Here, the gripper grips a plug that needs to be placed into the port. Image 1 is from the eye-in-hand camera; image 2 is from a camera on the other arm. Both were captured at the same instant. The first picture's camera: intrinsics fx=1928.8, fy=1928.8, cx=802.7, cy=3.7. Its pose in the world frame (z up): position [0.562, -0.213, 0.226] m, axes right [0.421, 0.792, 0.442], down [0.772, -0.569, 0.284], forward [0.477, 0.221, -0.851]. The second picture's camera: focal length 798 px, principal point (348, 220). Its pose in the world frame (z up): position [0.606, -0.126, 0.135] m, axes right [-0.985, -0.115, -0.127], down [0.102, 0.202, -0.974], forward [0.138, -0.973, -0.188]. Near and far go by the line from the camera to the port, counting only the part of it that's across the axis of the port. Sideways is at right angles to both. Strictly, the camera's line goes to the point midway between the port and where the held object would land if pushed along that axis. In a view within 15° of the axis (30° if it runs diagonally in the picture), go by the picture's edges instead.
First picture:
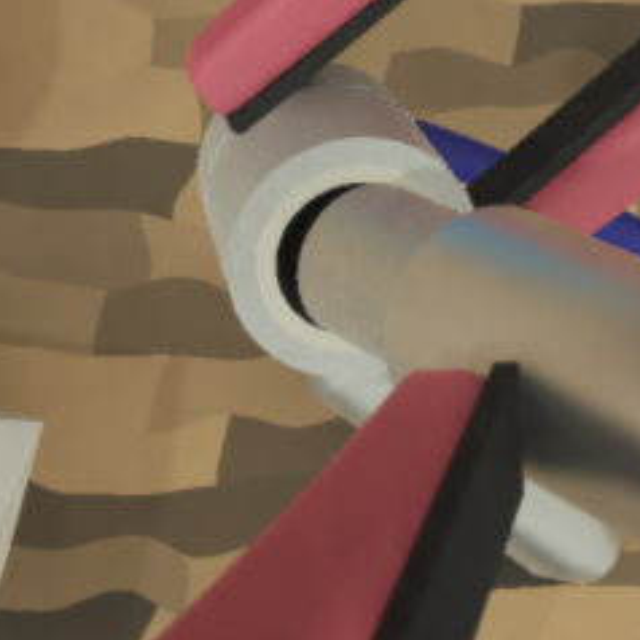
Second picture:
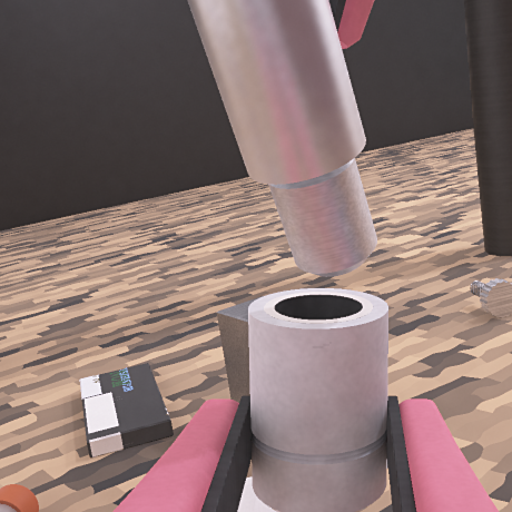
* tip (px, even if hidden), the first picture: (355, 253)
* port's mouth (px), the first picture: (357, 258)
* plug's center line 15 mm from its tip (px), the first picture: (492, 321)
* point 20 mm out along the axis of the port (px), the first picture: (412, 367)
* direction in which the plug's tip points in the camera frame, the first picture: [-0.70, -0.18, 0.69]
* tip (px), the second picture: (339, 259)
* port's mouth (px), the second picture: (318, 306)
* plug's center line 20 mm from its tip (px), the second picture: (291, 104)
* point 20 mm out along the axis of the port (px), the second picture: (317, 141)
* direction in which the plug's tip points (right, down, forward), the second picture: [0.25, 0.85, 0.45]
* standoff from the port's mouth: 6.0 mm
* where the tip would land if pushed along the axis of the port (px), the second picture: (339, 308)
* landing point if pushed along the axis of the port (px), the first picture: (341, 225)
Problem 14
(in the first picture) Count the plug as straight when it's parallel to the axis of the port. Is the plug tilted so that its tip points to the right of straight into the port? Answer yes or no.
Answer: no
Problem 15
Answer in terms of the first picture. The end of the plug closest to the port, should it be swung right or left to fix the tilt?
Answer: It should be swung right.
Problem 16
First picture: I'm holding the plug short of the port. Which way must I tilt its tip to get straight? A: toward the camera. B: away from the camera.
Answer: B
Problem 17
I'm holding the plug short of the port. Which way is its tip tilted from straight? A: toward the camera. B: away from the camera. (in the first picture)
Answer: A
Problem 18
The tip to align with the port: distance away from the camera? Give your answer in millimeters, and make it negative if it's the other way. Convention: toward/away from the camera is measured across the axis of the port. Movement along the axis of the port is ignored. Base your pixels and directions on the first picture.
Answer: 2.6
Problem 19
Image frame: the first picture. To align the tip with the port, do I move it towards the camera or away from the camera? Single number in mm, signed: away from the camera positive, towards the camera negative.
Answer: 2.6
